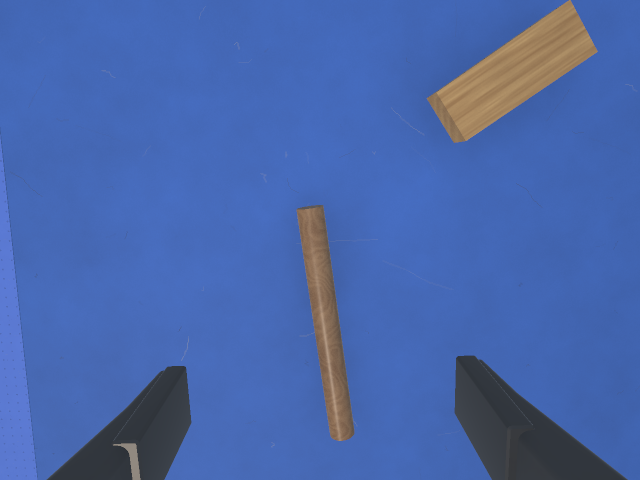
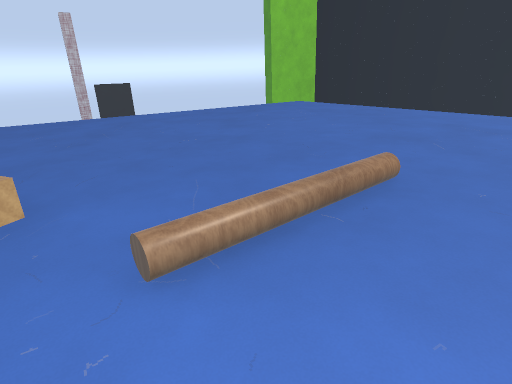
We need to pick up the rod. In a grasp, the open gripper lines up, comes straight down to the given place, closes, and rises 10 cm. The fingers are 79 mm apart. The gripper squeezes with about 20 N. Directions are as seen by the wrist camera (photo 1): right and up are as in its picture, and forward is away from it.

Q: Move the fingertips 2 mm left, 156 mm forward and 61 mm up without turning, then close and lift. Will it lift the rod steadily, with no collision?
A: Yes.

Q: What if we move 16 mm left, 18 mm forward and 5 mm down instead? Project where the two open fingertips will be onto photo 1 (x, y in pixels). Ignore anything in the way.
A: (157, 390) and (390, 382)

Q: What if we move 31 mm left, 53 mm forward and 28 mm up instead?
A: (154, 282) and (341, 276)

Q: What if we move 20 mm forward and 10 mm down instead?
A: (207, 402) and (436, 393)

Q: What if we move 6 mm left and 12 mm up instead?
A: (170, 356) and (436, 346)

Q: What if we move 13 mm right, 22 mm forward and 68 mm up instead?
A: (247, 176) and (472, 169)

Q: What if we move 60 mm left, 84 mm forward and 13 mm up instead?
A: (120, 305) and (279, 300)

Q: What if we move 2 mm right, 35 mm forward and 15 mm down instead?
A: (221, 401) and (429, 394)

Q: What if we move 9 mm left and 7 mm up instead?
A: (157, 372) and (423, 362)
